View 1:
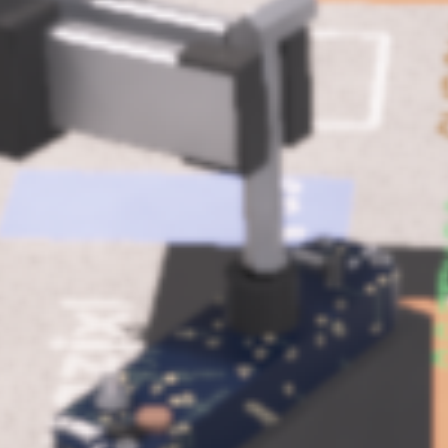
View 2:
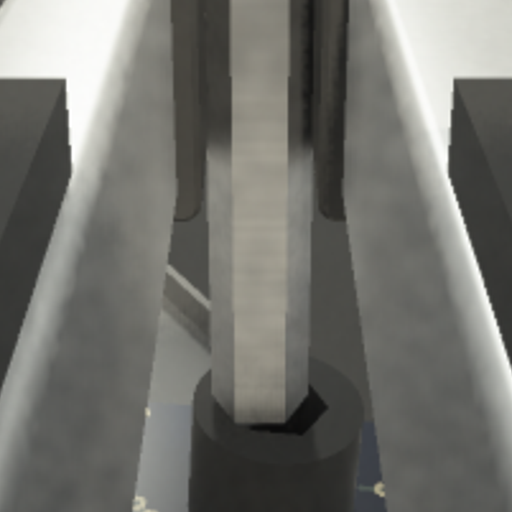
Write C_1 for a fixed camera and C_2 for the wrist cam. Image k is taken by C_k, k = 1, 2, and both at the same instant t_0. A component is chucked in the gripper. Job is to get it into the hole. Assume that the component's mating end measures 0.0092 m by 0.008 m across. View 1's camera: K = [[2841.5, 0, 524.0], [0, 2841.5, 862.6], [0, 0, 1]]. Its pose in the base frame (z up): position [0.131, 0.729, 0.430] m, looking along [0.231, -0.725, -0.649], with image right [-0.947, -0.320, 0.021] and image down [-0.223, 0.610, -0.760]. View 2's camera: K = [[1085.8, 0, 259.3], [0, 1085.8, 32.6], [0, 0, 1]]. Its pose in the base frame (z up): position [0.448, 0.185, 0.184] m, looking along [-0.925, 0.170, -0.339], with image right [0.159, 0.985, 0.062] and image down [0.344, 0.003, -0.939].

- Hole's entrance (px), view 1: (261, 271)
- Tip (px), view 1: (265, 266)
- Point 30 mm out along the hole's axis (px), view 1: (255, 147)
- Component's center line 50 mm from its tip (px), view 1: (257, 49)
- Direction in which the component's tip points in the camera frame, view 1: [-0.02, 0.80, 0.59]
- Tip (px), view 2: (259, 398)
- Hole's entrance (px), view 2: (278, 403)
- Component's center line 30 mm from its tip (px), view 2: (259, 116)
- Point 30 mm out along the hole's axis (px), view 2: (302, 117)
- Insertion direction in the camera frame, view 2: [-0.06, 0.94, 0.34]
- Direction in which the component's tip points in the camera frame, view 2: [0.00, 0.93, 0.37]
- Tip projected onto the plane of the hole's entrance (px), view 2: (259, 402)
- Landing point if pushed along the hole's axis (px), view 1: (265, 267)
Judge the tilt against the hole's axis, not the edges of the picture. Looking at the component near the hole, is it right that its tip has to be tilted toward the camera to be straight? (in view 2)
Yes
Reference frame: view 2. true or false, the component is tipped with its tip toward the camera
false
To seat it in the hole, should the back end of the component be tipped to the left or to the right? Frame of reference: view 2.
right
